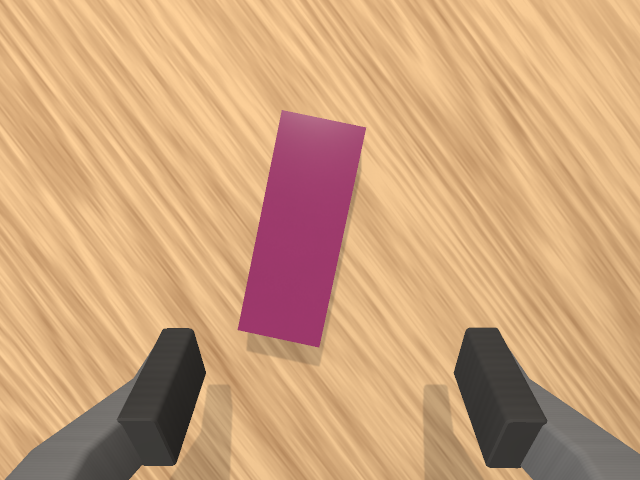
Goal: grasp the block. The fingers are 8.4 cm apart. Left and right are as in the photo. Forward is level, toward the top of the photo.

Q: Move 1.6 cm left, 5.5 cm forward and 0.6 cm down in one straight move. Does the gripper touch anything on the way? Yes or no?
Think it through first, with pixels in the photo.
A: Path of the gripper's tip: [328, 351] to [282, 183]
Height above the table: 5.0 cm to 4.4 cm
Nothing is in the way.
Answer: No

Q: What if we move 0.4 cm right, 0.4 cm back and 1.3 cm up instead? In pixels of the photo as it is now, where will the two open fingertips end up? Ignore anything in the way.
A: [197, 382] and [487, 383]

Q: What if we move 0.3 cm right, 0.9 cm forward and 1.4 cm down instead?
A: [221, 312] and [452, 311]
